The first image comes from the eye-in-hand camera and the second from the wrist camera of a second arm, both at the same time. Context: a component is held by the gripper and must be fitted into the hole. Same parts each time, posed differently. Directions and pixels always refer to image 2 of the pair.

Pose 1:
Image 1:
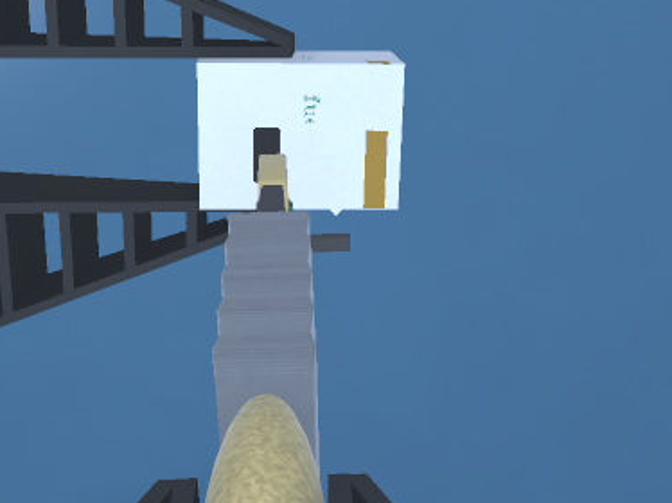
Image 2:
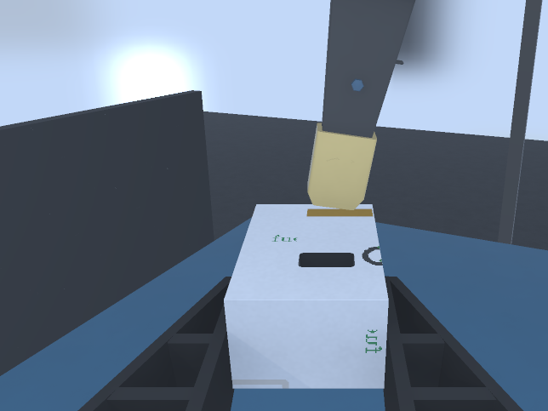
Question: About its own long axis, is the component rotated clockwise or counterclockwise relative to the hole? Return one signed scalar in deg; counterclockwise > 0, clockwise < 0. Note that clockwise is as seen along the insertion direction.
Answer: 3
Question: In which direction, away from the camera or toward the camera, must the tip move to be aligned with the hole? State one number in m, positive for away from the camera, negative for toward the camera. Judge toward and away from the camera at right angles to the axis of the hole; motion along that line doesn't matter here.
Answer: -0.0009
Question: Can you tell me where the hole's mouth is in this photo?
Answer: (326, 259)
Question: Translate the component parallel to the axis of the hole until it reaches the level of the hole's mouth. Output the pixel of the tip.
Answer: (333, 256)
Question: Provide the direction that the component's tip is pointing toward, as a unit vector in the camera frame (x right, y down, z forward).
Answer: [-0.17, 0.89, 0.42]

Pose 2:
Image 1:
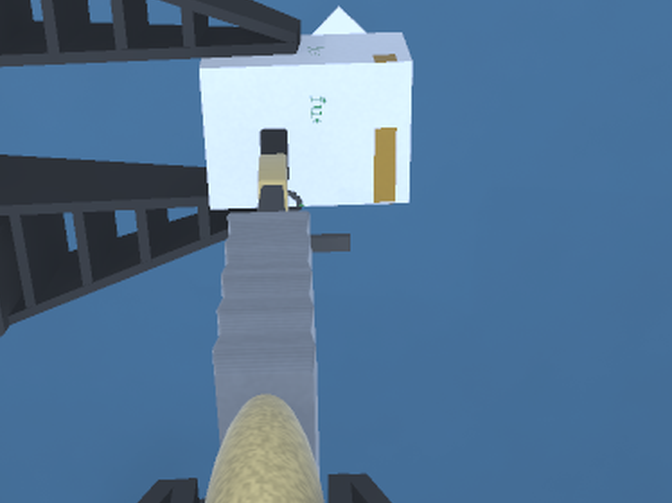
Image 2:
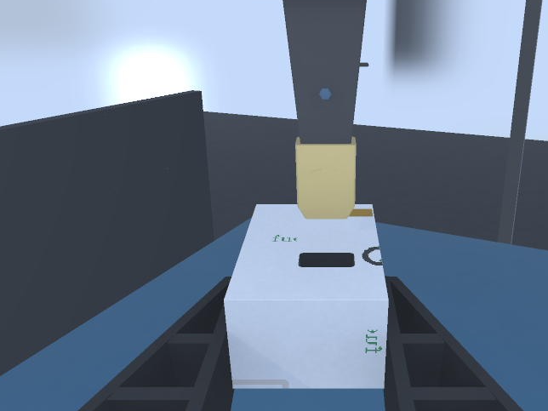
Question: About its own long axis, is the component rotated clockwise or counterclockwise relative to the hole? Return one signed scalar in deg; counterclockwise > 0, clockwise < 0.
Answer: 0
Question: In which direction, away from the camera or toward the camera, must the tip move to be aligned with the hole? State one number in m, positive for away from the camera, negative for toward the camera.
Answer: 0.0000
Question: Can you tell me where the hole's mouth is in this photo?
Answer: (326, 259)
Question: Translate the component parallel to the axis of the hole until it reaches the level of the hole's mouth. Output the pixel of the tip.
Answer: (326, 259)
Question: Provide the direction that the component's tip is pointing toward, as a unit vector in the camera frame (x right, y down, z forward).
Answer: [0.00, 0.92, 0.39]

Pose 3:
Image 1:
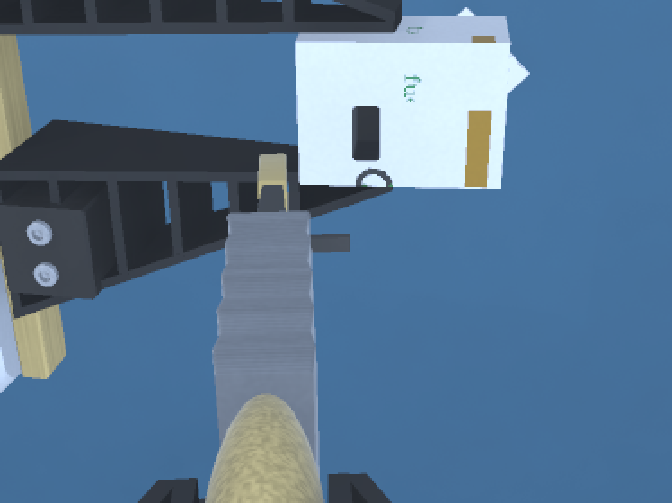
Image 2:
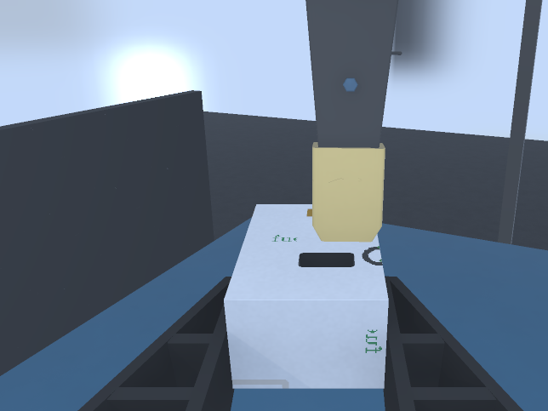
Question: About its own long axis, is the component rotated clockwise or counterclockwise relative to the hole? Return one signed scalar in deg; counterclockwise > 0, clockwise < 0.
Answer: 0
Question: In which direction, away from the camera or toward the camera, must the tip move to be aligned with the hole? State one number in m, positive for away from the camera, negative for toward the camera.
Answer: 0.0128
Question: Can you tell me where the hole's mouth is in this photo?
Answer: (326, 259)
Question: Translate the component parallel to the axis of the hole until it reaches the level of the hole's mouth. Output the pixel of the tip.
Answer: (345, 309)
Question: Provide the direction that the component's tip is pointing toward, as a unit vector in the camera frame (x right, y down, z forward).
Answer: [-0.01, 0.97, 0.26]

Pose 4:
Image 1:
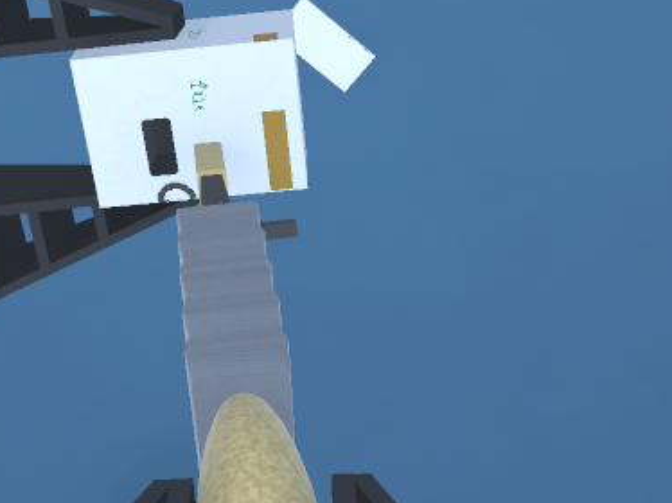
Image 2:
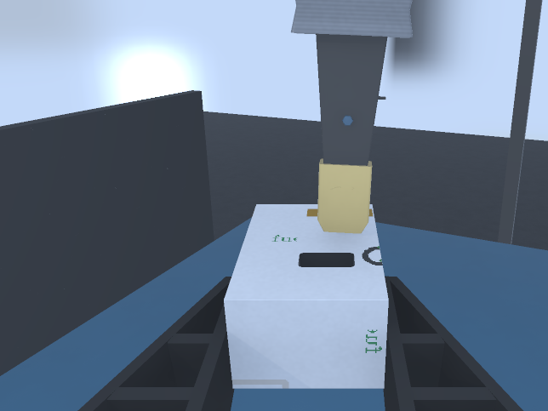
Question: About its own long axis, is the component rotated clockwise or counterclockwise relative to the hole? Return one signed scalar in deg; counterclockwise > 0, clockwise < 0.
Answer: -3
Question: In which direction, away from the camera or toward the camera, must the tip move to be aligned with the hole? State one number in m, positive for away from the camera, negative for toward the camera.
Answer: -0.0070
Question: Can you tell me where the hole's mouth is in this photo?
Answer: (326, 259)
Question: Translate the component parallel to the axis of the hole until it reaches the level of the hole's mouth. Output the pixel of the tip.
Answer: (342, 238)
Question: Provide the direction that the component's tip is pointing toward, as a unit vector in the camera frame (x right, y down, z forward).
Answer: [-0.04, 0.96, 0.28]
